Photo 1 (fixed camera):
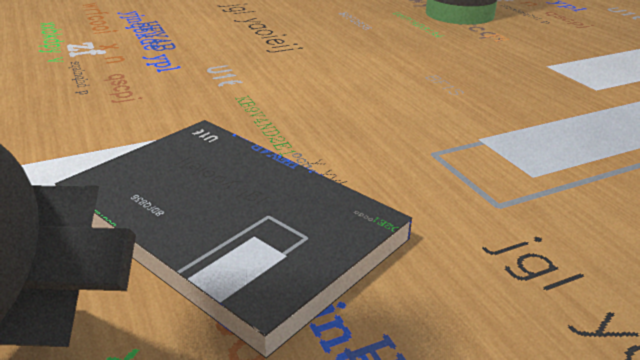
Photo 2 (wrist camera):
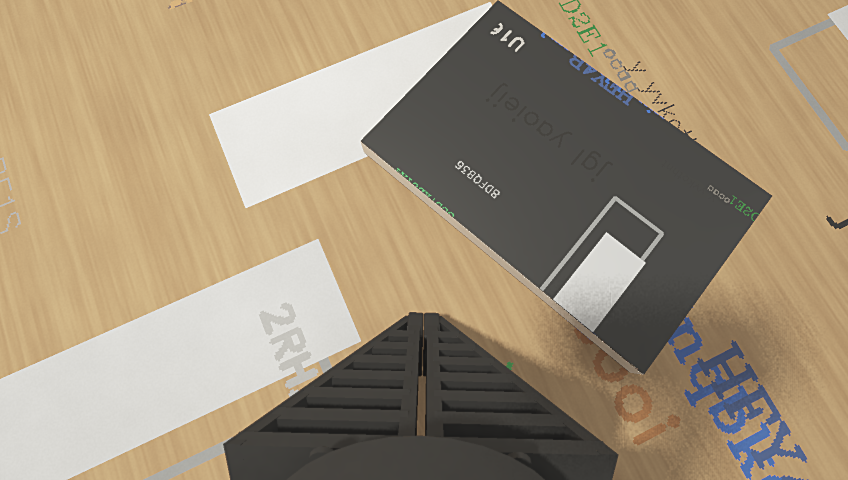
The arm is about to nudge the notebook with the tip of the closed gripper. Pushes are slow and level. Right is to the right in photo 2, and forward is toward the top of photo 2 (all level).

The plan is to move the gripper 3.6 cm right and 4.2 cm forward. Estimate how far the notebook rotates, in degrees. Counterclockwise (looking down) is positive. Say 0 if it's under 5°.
0
